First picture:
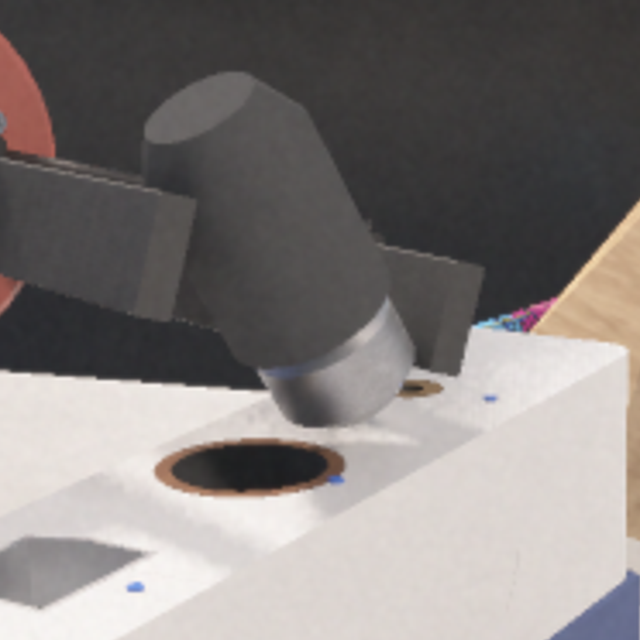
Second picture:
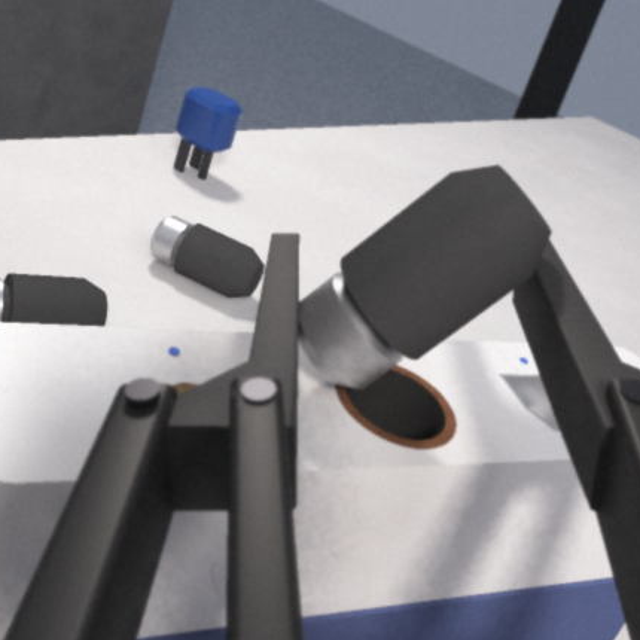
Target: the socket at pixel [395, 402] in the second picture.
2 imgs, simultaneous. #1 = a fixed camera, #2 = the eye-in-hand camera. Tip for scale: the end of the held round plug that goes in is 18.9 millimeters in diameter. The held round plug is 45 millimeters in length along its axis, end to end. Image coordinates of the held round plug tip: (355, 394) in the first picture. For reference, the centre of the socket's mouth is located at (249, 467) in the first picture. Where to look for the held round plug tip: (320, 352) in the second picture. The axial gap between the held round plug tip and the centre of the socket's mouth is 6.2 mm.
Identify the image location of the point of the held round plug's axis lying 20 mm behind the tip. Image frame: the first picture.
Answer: (289, 273)
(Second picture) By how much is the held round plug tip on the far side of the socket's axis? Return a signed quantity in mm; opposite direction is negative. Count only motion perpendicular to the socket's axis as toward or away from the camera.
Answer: -6
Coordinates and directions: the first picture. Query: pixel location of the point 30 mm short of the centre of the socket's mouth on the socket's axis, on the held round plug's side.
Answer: (240, 230)
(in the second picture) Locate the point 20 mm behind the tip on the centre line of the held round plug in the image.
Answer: (407, 286)
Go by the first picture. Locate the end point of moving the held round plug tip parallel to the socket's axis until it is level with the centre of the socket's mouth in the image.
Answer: (356, 439)
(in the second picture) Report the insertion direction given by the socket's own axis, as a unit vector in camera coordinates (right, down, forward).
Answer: [-0.33, 0.87, 0.37]
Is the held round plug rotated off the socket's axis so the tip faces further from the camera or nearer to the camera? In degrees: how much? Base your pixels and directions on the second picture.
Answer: 11.0° nearer
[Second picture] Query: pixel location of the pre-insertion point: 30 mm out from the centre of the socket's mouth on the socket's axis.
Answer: (459, 267)
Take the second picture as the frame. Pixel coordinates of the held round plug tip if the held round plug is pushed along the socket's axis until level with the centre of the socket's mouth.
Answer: (309, 379)
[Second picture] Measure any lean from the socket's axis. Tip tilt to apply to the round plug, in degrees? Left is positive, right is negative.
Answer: -27.5°
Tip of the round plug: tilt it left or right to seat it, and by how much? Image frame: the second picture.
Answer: Right by 27.5°
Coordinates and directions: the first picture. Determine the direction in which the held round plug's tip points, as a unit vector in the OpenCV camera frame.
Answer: [0.44, 0.75, 0.49]
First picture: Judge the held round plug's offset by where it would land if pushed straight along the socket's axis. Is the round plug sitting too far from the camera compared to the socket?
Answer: Yes
